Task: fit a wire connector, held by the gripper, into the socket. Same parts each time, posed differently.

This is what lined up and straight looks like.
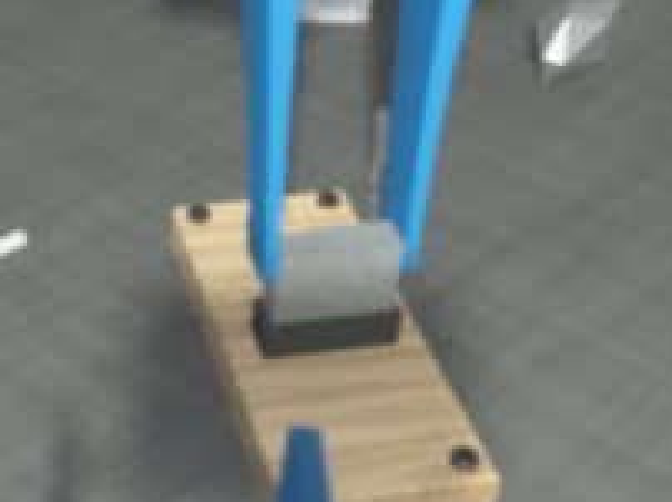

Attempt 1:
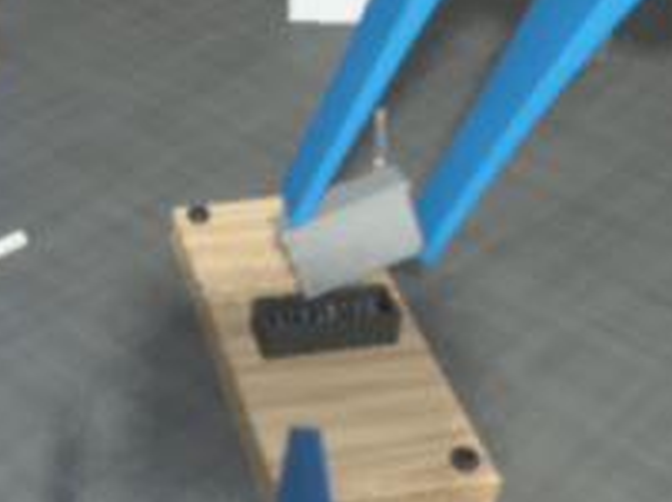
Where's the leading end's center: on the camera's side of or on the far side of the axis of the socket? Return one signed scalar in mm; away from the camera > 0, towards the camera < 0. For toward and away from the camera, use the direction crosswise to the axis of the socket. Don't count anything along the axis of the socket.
6.1

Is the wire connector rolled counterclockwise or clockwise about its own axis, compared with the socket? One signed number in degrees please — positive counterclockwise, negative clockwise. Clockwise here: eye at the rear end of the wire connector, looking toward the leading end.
0
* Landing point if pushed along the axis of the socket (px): x=355, y=292
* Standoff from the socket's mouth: 7.2 mm
